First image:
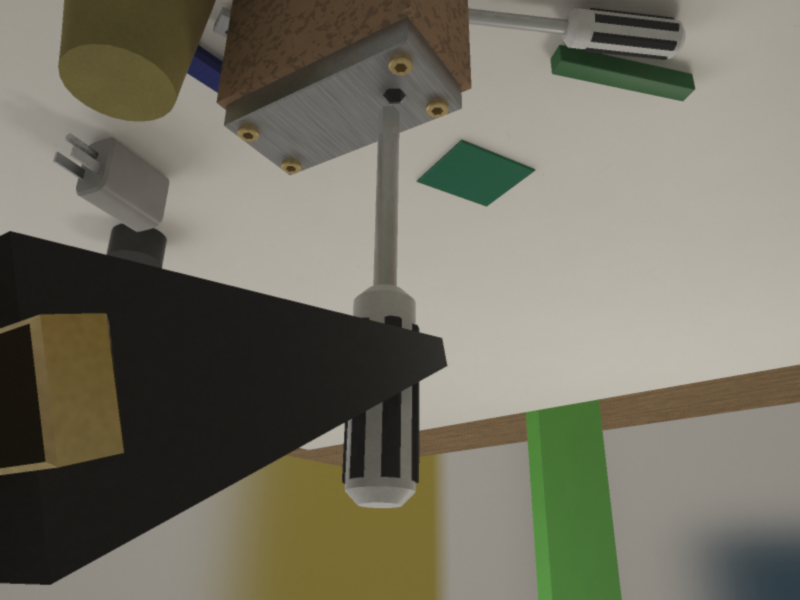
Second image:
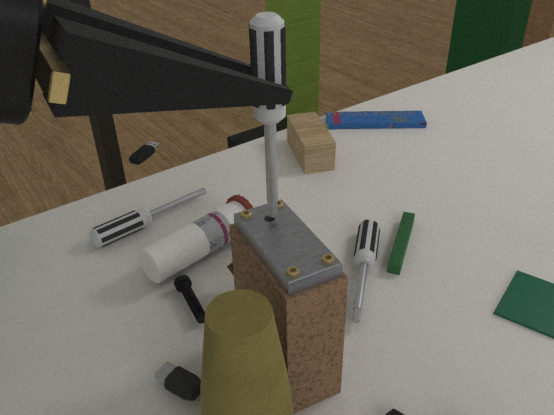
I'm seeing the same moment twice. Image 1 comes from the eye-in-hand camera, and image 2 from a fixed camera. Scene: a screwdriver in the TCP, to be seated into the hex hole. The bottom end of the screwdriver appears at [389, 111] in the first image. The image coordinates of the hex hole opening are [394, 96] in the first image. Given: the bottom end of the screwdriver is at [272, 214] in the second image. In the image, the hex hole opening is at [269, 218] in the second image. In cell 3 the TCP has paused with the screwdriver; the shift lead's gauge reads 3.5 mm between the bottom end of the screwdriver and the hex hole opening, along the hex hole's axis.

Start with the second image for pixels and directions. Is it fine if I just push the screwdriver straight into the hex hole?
Not yet. Move the screwdriver 0.0021 m to the left and 0.0018 m further from the camera. Then guide it straight in.
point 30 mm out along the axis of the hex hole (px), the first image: [392, 182]
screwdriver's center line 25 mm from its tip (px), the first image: [387, 182]
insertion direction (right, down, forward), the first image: [0.01, -0.91, 0.41]
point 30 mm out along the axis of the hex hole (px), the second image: [267, 173]
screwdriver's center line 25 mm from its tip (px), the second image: [271, 177]
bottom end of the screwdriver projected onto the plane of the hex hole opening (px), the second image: [273, 219]
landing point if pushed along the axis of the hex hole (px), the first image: [389, 101]
